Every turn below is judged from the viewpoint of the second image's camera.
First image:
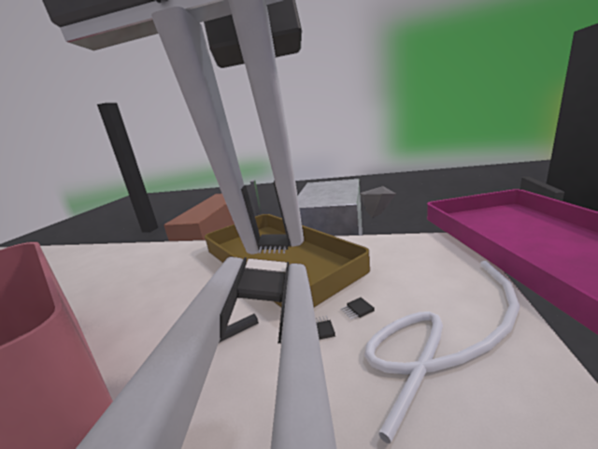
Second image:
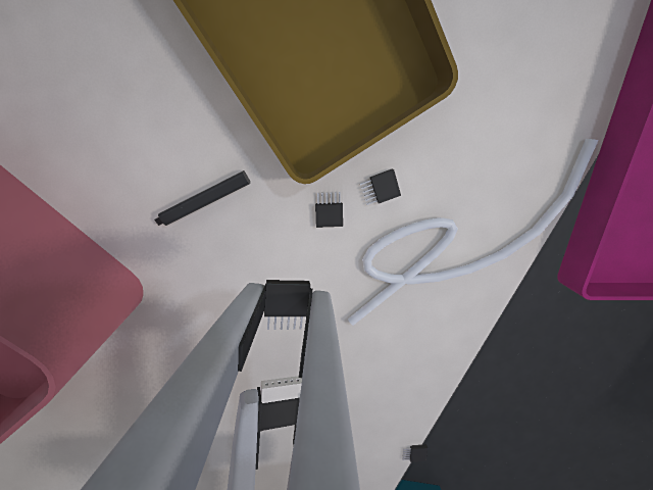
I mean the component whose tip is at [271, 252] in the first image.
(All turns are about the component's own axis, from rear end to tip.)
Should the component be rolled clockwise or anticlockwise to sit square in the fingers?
clockwise
